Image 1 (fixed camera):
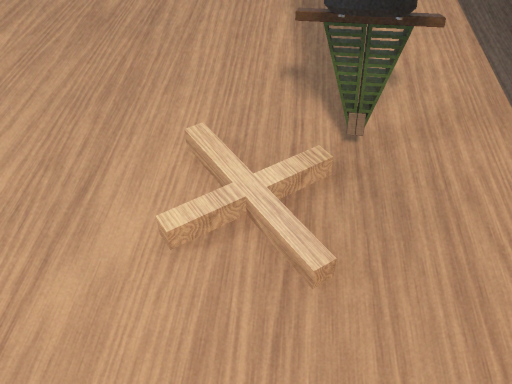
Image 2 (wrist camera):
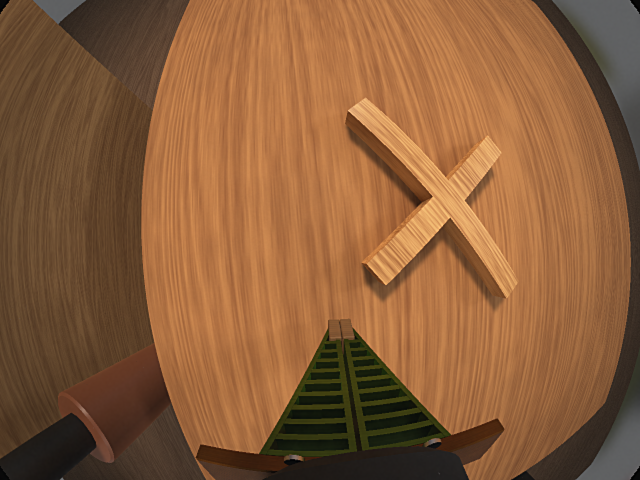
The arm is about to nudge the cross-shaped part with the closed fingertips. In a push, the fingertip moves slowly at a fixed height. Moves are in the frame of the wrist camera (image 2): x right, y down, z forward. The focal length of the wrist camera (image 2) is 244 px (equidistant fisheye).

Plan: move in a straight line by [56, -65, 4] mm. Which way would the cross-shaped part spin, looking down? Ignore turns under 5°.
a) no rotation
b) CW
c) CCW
a
